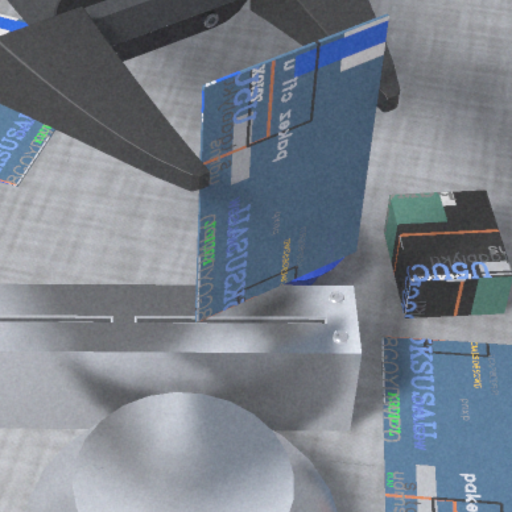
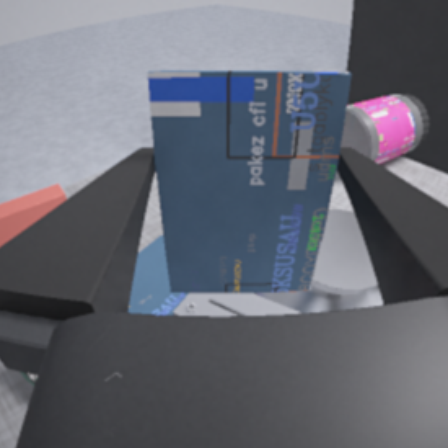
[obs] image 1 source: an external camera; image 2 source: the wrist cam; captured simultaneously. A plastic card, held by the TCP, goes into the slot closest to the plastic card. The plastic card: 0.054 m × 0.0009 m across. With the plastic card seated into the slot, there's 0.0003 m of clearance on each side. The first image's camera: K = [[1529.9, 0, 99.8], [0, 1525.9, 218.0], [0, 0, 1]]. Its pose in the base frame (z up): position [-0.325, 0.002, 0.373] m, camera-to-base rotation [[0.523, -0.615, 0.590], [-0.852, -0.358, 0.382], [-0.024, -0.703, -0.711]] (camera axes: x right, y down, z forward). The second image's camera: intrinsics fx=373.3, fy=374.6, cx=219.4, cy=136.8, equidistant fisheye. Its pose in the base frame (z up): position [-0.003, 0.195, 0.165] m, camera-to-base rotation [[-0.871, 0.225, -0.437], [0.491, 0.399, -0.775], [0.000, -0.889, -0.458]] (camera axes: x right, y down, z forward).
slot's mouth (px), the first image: (230, 319)
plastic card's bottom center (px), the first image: (277, 286)
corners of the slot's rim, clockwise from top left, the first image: (139, 317), (322, 318), (322, 322), (139, 321)
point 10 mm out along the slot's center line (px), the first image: (231, 296)
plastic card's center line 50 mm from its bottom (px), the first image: (288, 157)
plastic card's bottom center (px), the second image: (241, 292)
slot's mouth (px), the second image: (267, 325)
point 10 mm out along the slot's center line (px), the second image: (270, 311)
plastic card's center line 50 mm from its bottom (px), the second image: (246, 186)
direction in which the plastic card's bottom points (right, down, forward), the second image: [0.00, 0.89, 0.46]
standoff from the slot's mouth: 14.3 mm
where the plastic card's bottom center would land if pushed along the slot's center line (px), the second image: (239, 314)
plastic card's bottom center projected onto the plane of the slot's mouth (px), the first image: (274, 319)
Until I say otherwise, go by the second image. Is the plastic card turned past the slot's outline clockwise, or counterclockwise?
counterclockwise
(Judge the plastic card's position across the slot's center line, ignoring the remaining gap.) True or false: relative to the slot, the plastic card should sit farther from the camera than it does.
False
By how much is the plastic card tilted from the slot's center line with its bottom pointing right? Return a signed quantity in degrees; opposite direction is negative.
0
